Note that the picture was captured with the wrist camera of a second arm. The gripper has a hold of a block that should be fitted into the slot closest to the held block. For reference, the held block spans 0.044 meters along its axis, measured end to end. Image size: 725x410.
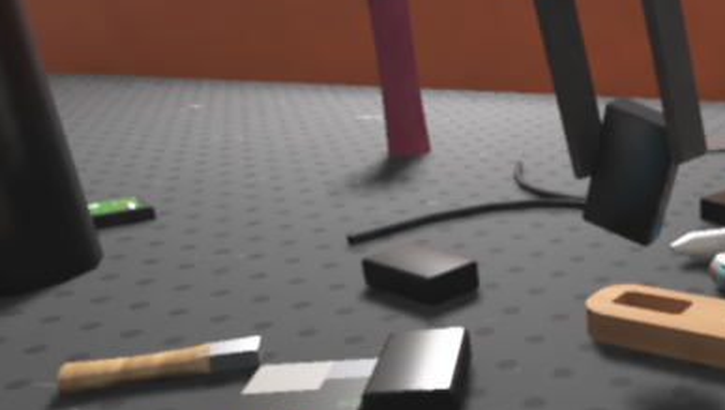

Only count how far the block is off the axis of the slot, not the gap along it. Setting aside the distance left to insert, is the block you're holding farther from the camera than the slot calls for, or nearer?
Farther

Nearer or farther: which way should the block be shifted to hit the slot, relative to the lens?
Nearer

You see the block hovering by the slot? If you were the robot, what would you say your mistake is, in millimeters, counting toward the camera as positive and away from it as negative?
-5 mm

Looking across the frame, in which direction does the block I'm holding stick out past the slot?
To the left.

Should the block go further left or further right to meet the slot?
right

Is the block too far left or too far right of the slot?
left

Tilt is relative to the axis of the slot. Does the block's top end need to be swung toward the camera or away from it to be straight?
The top end needs to be swung away from the camera.

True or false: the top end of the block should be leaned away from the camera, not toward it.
True

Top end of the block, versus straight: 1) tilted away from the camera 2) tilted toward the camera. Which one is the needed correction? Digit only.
1

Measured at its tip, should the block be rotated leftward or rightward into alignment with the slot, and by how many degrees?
Rightward, 14°

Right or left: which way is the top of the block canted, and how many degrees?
Right, 14 degrees

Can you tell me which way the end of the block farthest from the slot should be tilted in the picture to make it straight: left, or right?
Left

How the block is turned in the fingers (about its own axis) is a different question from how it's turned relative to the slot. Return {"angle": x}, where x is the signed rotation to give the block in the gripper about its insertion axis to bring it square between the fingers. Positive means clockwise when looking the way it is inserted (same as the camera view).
{"angle": 6}

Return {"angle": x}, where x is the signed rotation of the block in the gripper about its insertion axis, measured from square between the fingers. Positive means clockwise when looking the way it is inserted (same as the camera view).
{"angle": -6}
